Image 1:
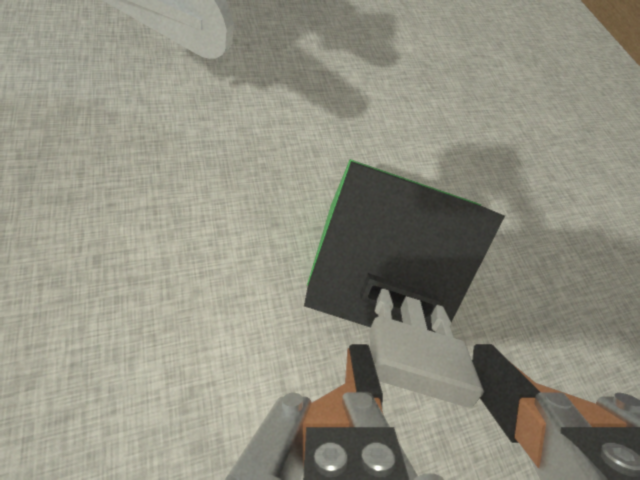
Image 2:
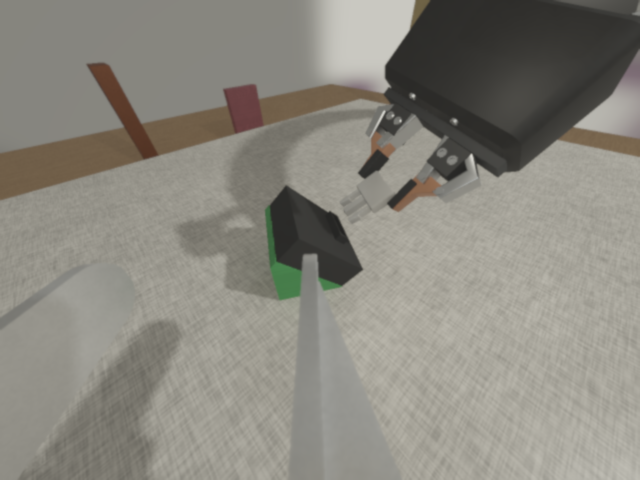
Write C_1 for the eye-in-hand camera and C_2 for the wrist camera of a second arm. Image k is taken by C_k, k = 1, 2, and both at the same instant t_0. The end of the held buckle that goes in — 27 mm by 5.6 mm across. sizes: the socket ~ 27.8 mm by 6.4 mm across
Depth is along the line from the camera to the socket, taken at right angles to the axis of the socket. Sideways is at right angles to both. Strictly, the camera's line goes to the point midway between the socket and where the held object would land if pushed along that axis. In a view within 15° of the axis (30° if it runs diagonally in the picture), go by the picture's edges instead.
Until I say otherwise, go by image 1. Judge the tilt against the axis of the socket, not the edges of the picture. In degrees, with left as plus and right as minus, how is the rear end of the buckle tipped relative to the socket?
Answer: +8°

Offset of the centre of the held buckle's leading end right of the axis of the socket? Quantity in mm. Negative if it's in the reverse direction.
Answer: 3.0

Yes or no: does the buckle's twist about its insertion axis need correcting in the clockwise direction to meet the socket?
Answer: Yes

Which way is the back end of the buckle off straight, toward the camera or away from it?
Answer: Away from the camera, by 7°.

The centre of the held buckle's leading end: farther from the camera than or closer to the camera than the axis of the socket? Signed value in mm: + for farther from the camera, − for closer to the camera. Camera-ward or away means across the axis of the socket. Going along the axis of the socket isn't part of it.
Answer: -4.2

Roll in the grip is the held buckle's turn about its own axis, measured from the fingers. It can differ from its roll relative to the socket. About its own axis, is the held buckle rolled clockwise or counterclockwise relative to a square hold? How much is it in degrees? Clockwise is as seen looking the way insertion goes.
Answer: 15° clockwise

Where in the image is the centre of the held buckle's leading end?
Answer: (410, 303)

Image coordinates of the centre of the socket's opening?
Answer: (400, 301)

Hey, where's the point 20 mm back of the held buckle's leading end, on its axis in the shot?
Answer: (417, 340)

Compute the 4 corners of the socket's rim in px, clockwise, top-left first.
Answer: (372, 284), (434, 304), (428, 317), (367, 297)

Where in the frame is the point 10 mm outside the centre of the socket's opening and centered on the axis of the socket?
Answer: (405, 313)

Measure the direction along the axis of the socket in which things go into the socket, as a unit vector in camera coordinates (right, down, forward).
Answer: [0.04, -0.28, 0.96]

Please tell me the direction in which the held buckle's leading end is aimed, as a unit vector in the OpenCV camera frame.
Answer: [0.12, -0.43, 0.89]

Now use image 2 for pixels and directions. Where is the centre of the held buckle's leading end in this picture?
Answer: (345, 212)

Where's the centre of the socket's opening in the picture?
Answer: (339, 224)

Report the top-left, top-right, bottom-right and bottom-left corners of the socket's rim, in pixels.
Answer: (332, 212), (336, 216), (346, 236), (341, 233)

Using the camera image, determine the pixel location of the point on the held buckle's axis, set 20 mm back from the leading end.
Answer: (366, 197)

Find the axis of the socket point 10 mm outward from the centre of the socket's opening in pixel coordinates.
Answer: (347, 216)

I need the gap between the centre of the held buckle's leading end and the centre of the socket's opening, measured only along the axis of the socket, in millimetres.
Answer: 11.7

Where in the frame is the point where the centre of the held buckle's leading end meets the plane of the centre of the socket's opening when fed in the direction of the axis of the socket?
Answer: (335, 222)

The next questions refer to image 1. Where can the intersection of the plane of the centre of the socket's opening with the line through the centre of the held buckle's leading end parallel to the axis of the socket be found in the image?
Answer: (403, 290)
